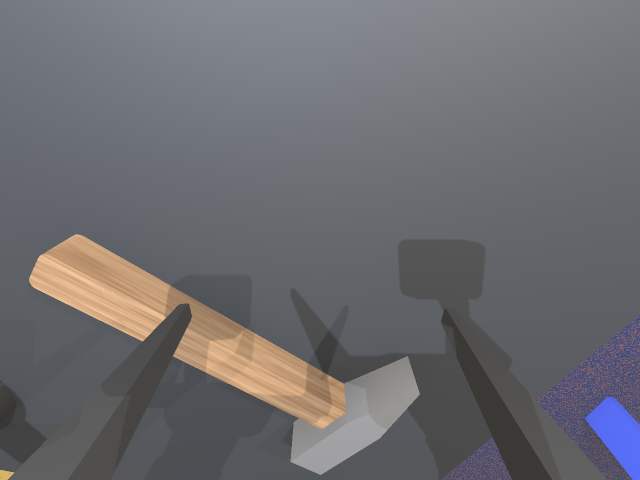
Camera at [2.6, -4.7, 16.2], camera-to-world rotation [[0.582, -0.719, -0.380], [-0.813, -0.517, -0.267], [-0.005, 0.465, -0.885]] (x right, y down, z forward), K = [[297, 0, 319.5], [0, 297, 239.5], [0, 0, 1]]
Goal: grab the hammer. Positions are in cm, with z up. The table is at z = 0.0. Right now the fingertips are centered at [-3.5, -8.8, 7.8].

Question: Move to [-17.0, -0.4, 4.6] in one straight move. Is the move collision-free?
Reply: Yes.

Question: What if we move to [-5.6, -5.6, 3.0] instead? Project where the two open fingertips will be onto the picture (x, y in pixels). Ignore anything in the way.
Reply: [151, 242] and [333, 246]

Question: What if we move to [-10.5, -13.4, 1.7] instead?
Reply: [245, 343] and [380, 346]

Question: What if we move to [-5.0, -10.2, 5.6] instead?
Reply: [223, 311] and [422, 314]

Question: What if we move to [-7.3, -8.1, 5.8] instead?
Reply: [158, 324] and [356, 328]

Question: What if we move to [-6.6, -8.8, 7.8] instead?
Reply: [158, 358] and [385, 362]

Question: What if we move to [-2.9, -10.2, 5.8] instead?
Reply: [245, 283] and [458, 287]

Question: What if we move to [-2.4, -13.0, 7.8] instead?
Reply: [301, 340] and [538, 345]

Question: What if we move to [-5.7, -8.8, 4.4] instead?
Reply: [199, 290] and [384, 294]
